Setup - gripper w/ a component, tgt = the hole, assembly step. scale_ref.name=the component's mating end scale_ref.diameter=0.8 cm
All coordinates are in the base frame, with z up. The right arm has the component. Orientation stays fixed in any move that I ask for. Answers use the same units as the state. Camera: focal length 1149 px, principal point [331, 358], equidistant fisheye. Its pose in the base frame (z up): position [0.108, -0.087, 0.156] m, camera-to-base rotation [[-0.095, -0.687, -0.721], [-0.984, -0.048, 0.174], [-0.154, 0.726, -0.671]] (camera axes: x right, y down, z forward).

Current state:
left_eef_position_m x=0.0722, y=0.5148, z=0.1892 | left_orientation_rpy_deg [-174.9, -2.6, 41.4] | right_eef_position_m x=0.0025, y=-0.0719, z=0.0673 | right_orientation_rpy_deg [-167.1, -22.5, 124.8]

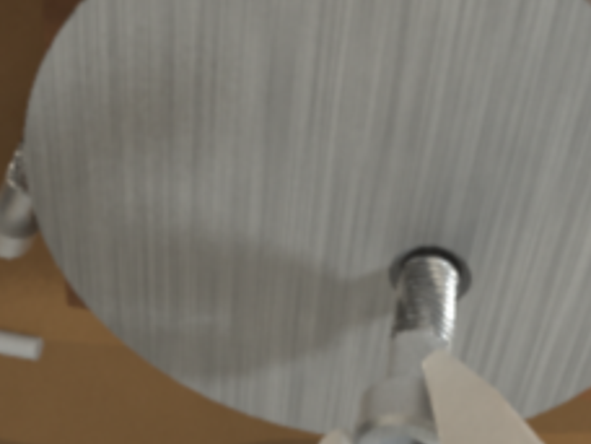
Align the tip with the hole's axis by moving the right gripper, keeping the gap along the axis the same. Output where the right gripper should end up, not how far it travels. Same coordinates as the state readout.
x=0.0024, y=-0.0720, z=0.0673
